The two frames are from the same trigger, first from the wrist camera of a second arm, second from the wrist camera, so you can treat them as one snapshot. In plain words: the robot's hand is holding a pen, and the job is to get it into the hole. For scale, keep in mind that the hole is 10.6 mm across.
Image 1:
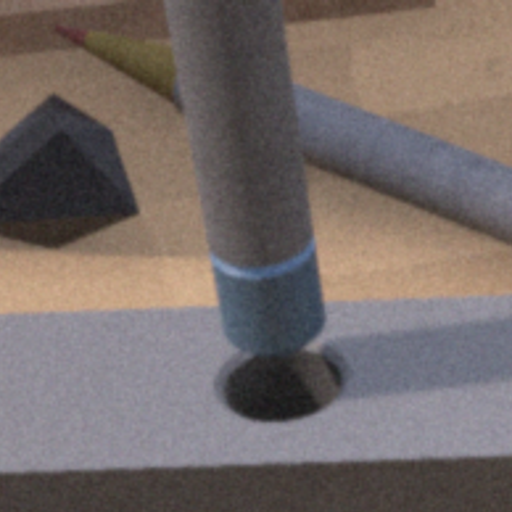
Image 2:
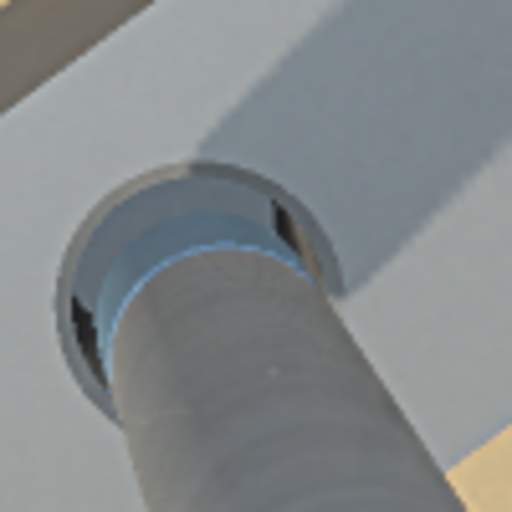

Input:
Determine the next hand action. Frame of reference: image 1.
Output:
It's lined up and straight, so push it straight in.
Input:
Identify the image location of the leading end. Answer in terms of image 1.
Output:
(275, 332)
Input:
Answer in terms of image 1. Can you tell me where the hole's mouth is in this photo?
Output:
(281, 379)
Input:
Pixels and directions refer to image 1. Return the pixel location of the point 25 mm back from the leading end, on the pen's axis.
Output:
(235, 78)
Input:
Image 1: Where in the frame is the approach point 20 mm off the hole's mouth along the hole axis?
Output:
(250, 186)
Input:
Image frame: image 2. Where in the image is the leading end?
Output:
(206, 319)
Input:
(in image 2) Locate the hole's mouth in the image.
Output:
(200, 306)
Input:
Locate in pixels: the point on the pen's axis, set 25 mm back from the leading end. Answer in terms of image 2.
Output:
(270, 456)
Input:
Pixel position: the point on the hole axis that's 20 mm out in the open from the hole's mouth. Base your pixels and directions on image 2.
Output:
(246, 406)
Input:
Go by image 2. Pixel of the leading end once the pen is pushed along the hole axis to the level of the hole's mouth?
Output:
(196, 298)
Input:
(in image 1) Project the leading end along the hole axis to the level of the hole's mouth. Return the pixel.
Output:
(283, 376)
